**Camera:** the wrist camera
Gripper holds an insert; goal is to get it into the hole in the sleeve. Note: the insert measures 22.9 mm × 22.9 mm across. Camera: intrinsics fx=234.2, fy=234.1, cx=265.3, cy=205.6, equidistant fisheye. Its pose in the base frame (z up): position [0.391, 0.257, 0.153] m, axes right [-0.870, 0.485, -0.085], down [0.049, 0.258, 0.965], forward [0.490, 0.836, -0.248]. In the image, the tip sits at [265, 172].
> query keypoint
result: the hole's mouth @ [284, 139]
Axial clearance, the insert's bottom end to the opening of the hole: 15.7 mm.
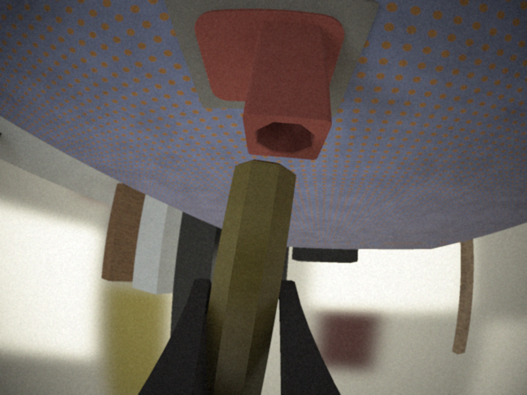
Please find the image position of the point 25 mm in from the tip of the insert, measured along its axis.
[254, 235]
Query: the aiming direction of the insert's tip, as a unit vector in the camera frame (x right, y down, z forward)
[0.16, -0.96, 0.25]
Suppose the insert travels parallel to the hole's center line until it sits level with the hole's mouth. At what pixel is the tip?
[269, 137]
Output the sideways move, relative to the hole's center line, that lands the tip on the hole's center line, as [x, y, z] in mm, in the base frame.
[-5.5, 3.7, 0.0]
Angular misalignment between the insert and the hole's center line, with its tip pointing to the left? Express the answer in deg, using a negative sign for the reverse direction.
-4.2
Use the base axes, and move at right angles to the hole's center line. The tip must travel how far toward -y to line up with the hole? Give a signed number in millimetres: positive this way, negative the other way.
-3.7
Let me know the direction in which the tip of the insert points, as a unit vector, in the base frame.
[-0.06, 0.04, -1.00]
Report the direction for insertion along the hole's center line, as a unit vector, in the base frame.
[0.00, 0.00, -1.00]
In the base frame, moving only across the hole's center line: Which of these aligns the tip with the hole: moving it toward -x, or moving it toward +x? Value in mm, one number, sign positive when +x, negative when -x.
-5.5
